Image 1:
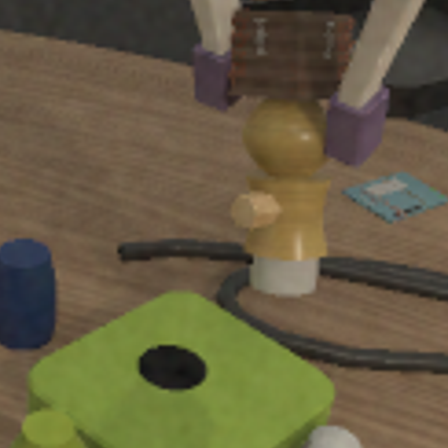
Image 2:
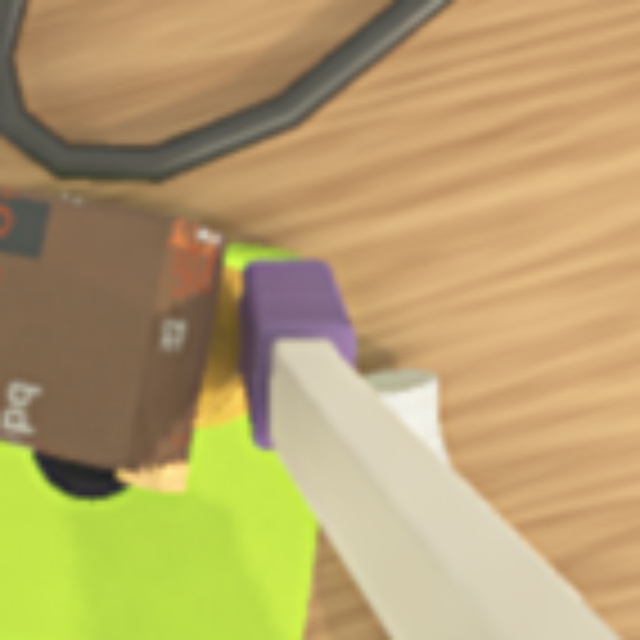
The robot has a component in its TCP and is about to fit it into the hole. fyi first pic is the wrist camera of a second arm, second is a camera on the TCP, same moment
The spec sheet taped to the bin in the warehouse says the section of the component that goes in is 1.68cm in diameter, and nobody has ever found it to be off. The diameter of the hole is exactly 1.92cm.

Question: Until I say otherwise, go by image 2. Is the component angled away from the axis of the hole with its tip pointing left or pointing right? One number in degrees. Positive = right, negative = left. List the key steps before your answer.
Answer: Tip at (215,344)
50 mm back along its center line: (112,330)
If it were straight, that would be at (239,435)
The difference has a component of 126.7 px left
At about 9.62 px/mm, that's 126.7 / 9.62 = 13.2 mm
Its tail end leans asin(13.2 / 50) = 15° that way, so its tip points right
Answer: +15
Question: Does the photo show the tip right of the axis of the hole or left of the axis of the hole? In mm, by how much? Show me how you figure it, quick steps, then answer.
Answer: Tip at (215,344), hole at (90,440)
Gap along the axis ≈ 25.7 mm
Pushed straight in, it lands at (206,314)
Its miss has a component of 116.5 px right
Scale that way ≈ 6.37 px/mm
Offset = 116.5 / 6.37 = 18.3 mm
Answer: Right, 18.3 mm
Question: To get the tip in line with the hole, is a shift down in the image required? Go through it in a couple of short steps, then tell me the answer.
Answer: Tip at (215,344), hole at (90,440)
Gap along the axis ≈ 25.7 mm
Pushed straight in, it lands at (206,314)
Its miss has a component of 127.0 px up in the image
Scale that way ≈ 6.38 px/mm
Offset = 127.0 / 6.38 = 19.9 mm
Answer: Yes
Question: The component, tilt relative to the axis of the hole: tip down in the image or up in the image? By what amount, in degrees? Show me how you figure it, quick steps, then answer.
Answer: Tip at (215,344)
50 mm back along its center line: (112,330)
If it were straight, that would be at (239,435)
The difference has a component of 98.3 px up in the image
At about 9.63 px/mm, that's 98.3 / 9.63 = 10.2 mm
Its tail end leans asin(10.2 / 50) = 12° that way, so its tip points down in the image
Answer: Down, 12 deg
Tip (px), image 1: (283,286)
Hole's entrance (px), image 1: (172,367)
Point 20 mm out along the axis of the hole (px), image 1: (180,307)
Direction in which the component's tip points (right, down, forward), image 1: [0.00, 0.90, 0.43]
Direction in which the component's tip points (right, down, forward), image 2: [0.29, 0.21, 0.93]
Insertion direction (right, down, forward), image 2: [0.02, 0.01, 1.00]
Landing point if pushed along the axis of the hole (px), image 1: (267,362)
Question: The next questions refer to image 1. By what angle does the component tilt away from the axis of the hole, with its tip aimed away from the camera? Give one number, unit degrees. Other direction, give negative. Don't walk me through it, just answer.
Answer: -18
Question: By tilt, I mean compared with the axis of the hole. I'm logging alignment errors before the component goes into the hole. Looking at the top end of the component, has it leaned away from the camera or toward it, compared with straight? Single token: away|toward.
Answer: away
